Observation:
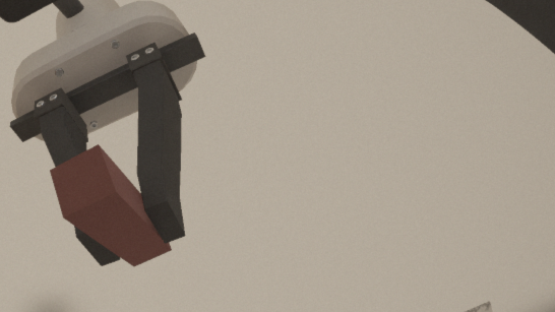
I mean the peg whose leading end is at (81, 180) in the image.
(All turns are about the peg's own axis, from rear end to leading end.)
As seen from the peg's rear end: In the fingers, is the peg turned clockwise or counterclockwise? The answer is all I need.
clockwise

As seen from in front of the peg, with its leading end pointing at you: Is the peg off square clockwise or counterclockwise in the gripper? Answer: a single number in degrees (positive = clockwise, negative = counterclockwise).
-4

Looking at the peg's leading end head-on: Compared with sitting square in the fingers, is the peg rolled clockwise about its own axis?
no

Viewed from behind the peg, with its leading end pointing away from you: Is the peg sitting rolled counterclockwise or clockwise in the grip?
clockwise
